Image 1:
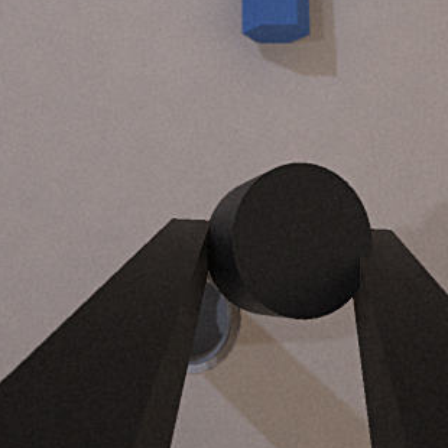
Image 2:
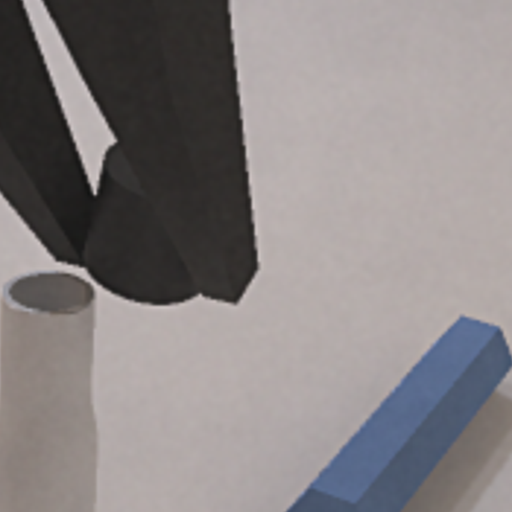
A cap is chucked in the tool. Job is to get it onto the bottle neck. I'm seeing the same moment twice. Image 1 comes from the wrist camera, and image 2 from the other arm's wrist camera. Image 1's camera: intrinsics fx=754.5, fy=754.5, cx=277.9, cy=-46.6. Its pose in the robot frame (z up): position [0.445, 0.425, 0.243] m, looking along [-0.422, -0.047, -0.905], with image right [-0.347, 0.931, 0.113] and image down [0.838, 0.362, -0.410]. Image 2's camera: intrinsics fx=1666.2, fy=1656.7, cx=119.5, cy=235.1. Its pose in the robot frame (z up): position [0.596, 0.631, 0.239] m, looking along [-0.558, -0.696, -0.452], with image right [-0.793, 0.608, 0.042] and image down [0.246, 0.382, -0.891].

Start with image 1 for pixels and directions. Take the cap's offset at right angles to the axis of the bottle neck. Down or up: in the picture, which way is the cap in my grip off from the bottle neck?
up

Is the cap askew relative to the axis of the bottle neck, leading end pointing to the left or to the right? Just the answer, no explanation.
Left

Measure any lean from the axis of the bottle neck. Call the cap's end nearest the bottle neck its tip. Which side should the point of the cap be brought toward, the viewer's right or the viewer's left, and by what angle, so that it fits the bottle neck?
The viewer's right, 10°

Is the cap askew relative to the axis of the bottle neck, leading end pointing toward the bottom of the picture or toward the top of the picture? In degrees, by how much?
1° up

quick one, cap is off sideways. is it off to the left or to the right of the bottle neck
to the right

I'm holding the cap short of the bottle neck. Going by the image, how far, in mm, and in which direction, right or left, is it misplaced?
12.1 mm, right

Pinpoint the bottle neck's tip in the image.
(192, 320)

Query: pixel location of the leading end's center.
(266, 244)

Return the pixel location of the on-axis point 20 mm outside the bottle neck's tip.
(194, 324)

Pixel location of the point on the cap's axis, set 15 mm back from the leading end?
(292, 240)

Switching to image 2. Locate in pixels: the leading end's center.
(144, 268)

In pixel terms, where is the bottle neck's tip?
(48, 291)

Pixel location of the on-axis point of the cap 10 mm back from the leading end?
(156, 221)

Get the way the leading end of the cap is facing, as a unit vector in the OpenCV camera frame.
[-0.18, 0.83, 0.53]

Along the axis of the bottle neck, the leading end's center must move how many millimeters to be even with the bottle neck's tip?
3.3 mm

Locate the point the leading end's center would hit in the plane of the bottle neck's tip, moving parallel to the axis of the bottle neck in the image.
(143, 285)

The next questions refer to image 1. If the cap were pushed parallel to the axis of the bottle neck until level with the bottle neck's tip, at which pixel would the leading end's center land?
(264, 245)

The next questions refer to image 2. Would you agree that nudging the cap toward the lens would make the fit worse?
No

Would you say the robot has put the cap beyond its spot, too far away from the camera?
Yes
